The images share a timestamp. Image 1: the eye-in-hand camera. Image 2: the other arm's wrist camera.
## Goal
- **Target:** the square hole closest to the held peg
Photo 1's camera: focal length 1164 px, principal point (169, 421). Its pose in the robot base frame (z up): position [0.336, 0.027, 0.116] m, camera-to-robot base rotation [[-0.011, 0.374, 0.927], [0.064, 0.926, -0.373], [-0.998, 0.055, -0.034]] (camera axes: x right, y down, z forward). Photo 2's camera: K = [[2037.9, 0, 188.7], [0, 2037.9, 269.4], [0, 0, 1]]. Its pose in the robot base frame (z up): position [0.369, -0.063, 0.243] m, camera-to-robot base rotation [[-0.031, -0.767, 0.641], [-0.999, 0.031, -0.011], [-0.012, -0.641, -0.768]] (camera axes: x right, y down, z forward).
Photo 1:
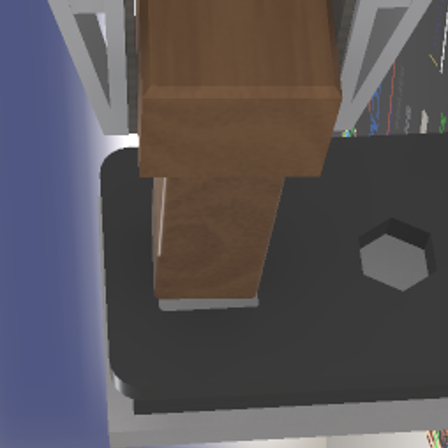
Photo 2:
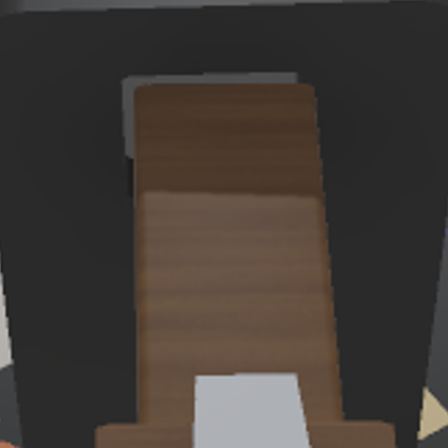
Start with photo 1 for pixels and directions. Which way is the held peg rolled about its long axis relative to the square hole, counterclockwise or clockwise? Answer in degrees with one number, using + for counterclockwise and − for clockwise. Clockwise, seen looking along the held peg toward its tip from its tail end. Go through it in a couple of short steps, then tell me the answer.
Across its tip, its midline runs from (158, 257) to (246, 257)
Matched to the square hole, that would run from (159, 258) to (246, 255)
So it's rolled about 2° clockwise
=> -2

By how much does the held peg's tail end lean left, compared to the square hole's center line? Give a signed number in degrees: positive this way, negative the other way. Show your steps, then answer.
Tip at (203, 257)
50 mm back along its center line: (231, 56)
If it were straight, that would be at (218, 55)
The difference has a component of 13.7 px right
At about 8.03 px/mm, that's 13.7 / 8.03 = 1.7 mm
Its tail end leans asin(1.7 / 50) = 2° that way, so its tip points left
=> -2

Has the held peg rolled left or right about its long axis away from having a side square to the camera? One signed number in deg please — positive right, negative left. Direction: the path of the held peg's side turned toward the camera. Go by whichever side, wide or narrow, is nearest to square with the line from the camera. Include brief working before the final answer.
Across its tip, its midline runs from (158, 257) to (246, 257)
Square to the camera, that would run from (159, 251) to (246, 263)
So it's rolled about 10° right
=> 10

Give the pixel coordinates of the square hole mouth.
(207, 263)

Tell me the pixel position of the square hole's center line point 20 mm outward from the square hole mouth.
(212, 196)

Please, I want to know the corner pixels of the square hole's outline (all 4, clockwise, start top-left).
(153, 221), (253, 217), (263, 306), (159, 311)

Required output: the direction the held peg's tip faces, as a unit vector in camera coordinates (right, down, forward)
[-0.04, 0.37, 0.93]

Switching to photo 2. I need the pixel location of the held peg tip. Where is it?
(221, 135)

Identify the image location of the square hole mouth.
(211, 137)

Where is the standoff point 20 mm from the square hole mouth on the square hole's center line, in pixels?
(219, 300)

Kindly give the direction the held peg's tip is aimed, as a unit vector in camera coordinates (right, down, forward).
[-0.03, -0.79, 0.61]

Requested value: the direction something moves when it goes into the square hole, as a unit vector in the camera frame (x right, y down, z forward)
[-0.03, -0.77, 0.64]

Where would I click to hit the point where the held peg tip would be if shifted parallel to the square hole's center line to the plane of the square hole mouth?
(221, 132)

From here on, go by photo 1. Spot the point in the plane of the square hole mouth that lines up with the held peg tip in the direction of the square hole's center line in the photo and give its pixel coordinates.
(202, 258)

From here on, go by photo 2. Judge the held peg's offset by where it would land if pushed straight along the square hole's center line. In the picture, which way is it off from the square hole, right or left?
right

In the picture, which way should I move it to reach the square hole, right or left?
left
